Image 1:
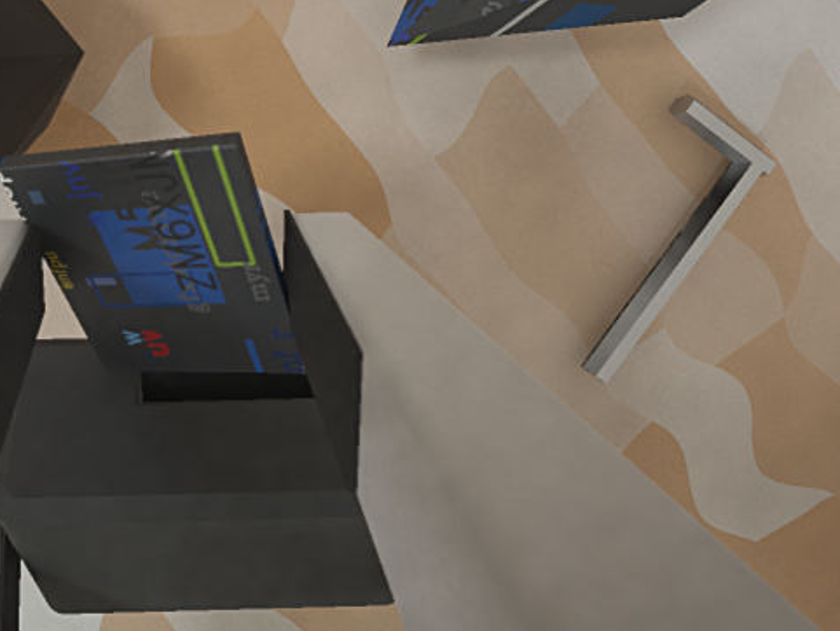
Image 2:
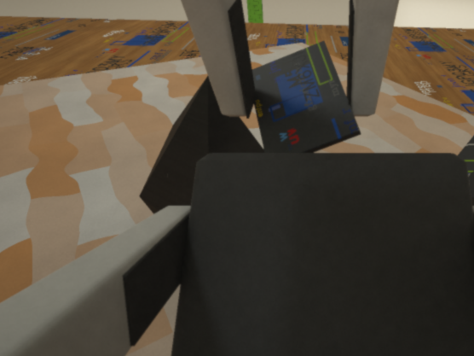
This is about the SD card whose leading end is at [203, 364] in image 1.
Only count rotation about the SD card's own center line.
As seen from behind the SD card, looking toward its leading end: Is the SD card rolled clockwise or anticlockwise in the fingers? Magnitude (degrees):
14° clockwise
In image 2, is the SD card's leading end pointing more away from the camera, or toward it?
Toward
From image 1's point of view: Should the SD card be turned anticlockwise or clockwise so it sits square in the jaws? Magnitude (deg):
14° anticlockwise
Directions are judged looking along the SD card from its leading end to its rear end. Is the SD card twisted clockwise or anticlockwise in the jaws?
Anticlockwise
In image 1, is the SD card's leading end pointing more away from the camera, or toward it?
Away
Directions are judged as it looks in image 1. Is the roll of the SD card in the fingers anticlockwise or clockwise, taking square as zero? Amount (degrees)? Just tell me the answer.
14° clockwise
